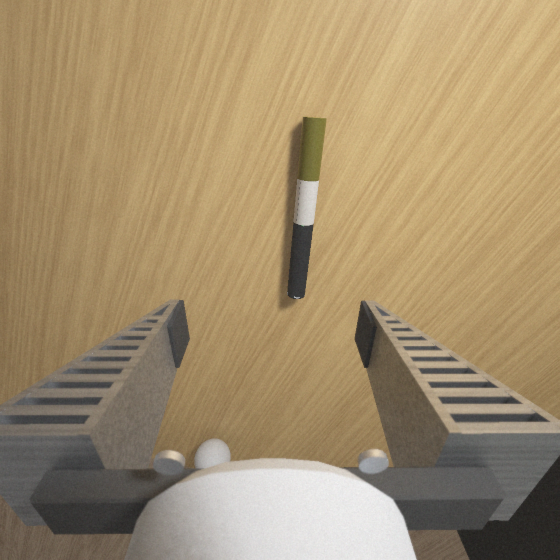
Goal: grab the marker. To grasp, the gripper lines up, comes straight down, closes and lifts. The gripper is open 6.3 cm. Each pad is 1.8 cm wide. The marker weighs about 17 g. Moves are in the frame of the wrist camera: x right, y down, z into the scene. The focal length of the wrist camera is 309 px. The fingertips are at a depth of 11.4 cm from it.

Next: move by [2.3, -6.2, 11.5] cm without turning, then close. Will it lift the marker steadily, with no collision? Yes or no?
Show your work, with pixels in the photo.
Open fingertips: [264, 216] and [349, 217]
Their height above the table: 1.9 cm
Way in: clear.
Between the pads: nothing. They close 0.2 cm short of it.
Answer: No

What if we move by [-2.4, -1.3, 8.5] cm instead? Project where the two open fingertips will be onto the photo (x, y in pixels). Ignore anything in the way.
[188, 282] and [286, 283]

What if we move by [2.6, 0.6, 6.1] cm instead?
[265, 316] and [376, 316]

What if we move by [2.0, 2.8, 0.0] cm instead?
[242, 394] and [411, 394]

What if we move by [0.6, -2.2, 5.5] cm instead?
[228, 267] and [343, 268]
